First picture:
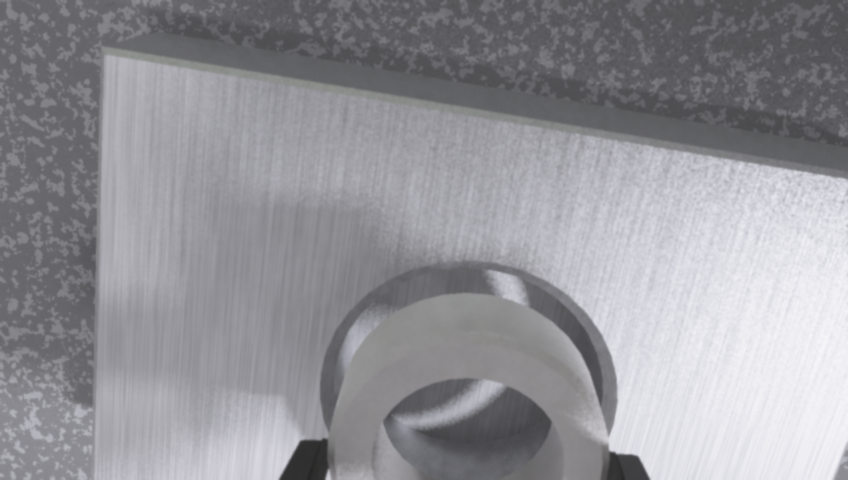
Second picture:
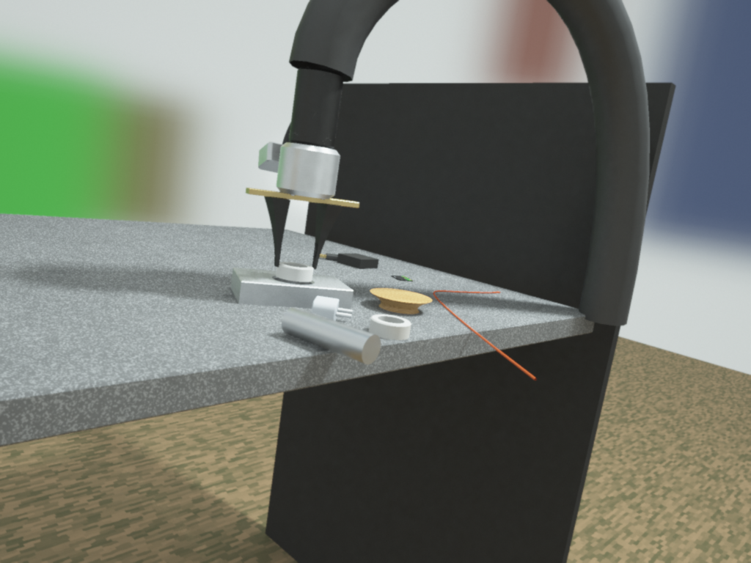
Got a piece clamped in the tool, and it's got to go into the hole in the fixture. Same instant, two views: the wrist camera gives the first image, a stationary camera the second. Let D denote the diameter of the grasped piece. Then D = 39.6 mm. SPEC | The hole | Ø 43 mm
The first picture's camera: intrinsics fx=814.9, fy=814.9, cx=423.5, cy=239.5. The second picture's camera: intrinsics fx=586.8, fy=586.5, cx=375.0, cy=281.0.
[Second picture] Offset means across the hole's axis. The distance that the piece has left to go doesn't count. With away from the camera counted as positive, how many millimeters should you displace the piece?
1 mm
